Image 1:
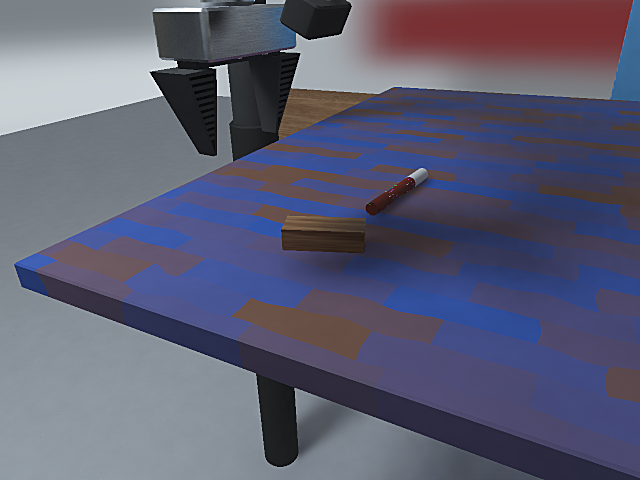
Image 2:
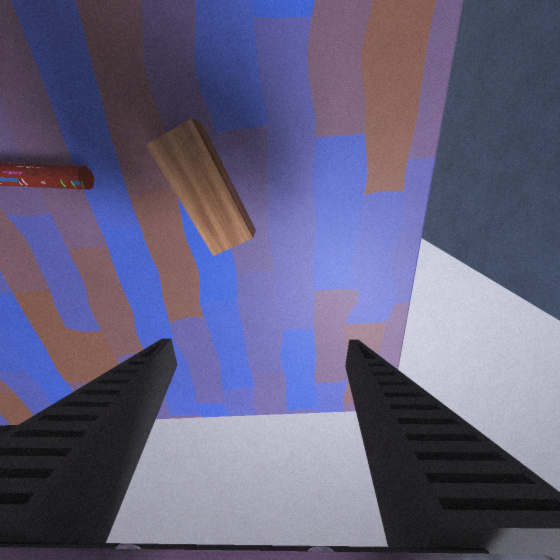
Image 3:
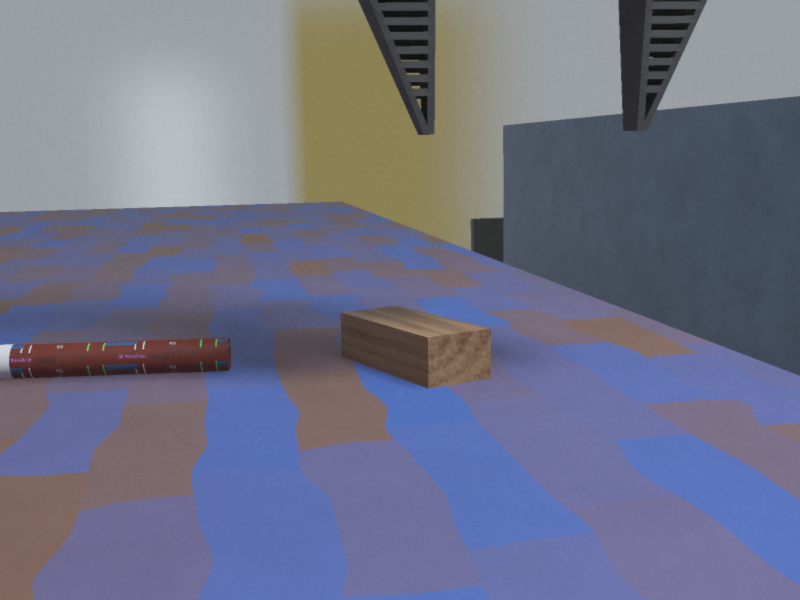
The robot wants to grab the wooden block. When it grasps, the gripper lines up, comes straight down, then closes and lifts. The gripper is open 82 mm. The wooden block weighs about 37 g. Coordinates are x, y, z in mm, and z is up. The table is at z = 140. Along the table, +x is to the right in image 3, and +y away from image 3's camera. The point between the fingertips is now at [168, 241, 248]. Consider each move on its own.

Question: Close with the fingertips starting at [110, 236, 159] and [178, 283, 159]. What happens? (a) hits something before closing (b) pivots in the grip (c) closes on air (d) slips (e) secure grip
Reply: e

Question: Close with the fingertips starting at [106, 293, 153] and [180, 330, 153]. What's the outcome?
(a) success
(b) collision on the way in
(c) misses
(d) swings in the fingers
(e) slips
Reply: b

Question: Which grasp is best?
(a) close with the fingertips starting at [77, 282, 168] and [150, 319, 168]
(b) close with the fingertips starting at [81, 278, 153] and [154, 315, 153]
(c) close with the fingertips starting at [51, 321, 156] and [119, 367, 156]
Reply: (b)

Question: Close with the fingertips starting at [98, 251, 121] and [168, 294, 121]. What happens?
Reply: A finger hits the table on the way in.

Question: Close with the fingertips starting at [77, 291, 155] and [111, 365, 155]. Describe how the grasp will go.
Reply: It slips out as the fingers close.

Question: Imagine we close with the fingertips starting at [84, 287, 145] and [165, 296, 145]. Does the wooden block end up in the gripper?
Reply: Yes

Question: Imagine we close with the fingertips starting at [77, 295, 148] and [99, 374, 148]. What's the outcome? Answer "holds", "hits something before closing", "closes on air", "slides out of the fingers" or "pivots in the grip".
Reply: slides out of the fingers

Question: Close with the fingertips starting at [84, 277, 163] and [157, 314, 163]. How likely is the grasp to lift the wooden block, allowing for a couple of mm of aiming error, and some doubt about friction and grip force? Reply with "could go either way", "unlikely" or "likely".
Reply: could go either way
